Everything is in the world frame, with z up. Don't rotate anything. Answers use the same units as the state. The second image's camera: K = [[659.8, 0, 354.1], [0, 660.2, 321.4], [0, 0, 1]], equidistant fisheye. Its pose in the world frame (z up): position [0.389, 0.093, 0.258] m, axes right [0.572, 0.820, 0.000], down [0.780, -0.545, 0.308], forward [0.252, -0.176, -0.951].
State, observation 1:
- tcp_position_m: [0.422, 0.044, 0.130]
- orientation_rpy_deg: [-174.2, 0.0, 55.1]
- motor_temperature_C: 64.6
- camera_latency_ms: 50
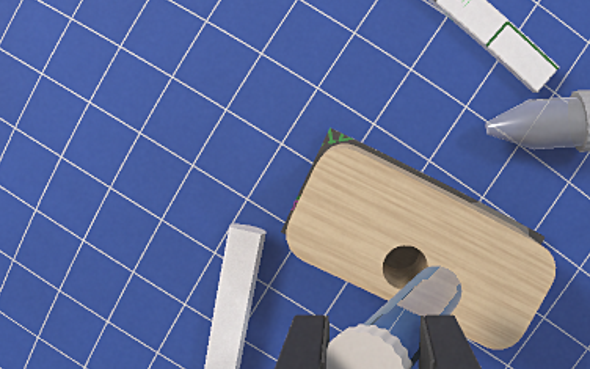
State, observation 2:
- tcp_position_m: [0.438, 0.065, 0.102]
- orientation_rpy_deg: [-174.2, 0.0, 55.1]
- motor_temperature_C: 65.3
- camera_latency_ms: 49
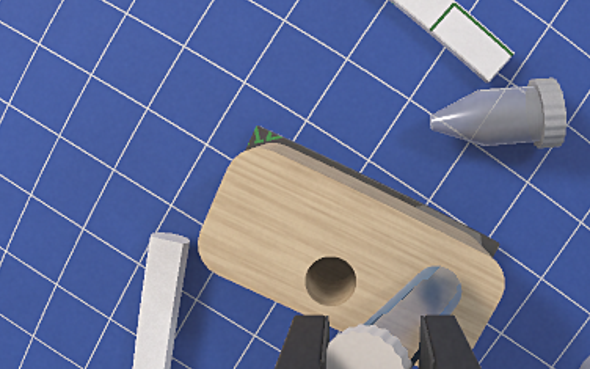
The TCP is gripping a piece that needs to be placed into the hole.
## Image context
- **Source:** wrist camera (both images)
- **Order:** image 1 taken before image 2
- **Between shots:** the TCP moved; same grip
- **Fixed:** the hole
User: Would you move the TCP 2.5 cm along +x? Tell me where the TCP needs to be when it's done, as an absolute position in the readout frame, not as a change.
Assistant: [0.463, 0.065, 0.102]
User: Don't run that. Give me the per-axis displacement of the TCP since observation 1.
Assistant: [0.016, 0.021, -0.028]
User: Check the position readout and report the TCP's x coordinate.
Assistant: 0.438
